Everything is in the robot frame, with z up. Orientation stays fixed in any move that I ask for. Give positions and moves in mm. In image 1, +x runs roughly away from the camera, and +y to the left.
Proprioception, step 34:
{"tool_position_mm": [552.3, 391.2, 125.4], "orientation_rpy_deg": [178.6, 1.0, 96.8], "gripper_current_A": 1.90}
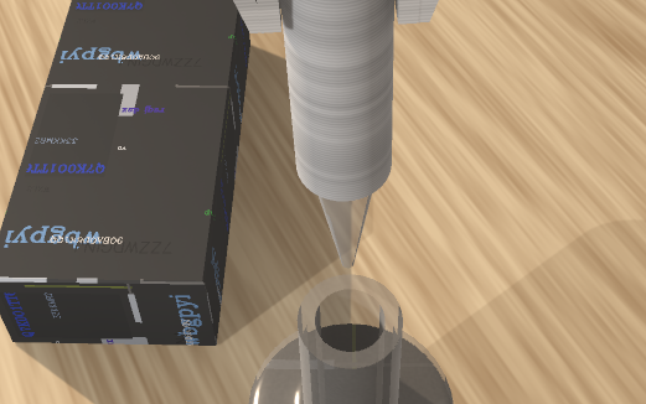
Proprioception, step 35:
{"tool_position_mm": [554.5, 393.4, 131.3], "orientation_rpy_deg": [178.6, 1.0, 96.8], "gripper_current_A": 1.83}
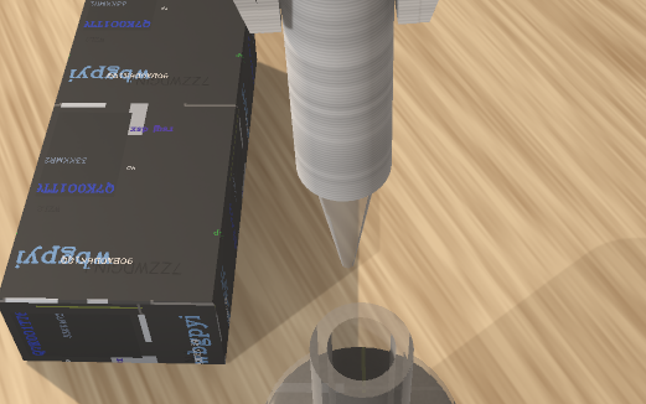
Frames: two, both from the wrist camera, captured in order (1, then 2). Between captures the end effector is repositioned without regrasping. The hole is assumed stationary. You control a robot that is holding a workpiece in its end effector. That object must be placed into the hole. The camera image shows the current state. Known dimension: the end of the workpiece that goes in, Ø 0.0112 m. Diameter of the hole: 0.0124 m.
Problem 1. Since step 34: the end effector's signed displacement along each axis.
[2.2, 2.2, 5.9]

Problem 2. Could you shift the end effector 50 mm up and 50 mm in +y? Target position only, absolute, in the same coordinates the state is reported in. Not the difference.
[554.5, 443.4, 181.3]
